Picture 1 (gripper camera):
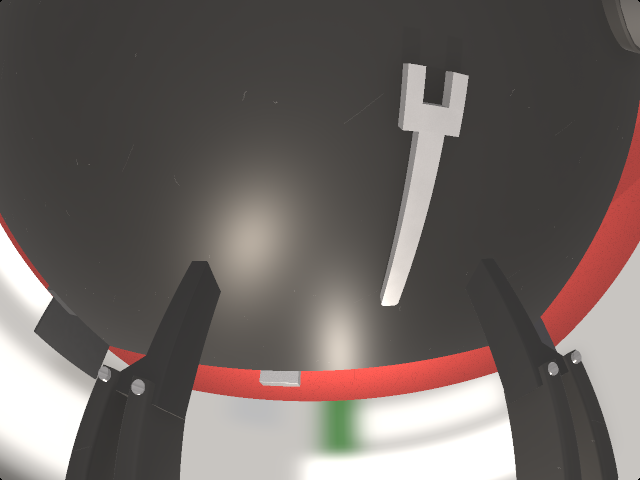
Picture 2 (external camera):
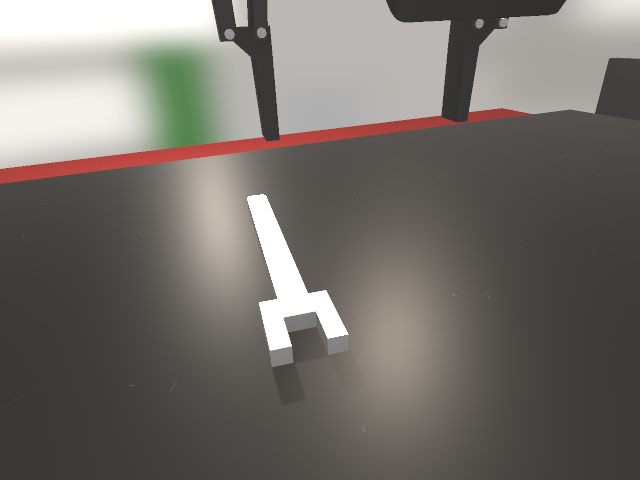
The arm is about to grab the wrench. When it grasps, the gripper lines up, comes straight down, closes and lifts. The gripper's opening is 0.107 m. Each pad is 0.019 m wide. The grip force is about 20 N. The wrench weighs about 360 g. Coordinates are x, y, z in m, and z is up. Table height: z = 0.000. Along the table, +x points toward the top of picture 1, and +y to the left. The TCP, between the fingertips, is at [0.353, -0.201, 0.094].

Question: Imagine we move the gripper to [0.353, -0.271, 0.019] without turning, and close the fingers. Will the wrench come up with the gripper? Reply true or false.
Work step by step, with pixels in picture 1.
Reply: Open fingertips: [366, 187] and [502, 195]
Their height above the table: 0.019 m
Way in: clear.
Between the pads: nothing. They close 0.008 m short of it.
Answer: false
